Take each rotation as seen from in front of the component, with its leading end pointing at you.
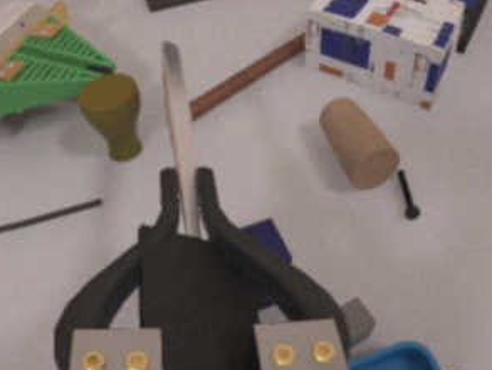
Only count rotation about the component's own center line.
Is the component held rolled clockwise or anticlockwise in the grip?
Anticlockwise
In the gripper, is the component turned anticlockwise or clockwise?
Anticlockwise
